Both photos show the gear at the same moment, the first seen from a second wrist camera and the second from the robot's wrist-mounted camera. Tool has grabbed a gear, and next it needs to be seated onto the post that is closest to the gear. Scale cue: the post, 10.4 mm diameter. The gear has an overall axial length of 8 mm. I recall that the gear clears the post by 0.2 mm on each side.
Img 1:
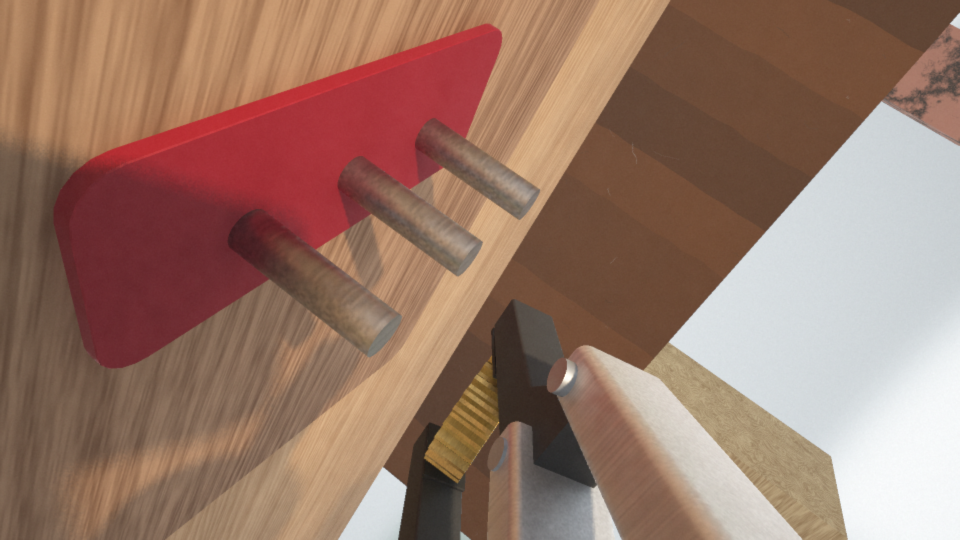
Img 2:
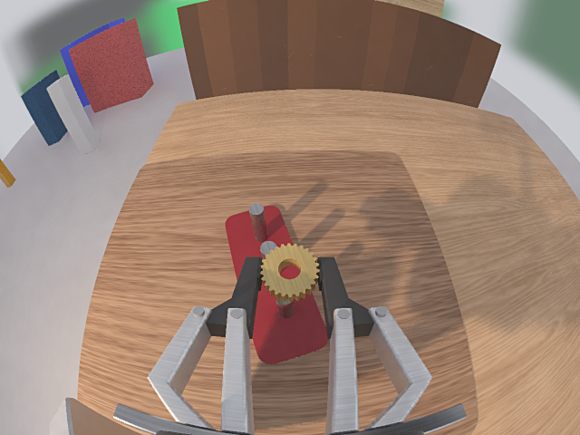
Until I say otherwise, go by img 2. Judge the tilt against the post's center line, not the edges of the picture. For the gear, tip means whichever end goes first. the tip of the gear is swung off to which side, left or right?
right
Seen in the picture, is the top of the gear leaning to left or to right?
left
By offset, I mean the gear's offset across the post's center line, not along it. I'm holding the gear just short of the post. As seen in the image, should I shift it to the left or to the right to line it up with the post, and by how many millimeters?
To the left, 4 mm
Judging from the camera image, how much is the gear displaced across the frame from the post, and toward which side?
4 mm toward the right
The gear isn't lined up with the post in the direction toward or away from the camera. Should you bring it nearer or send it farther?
Nearer
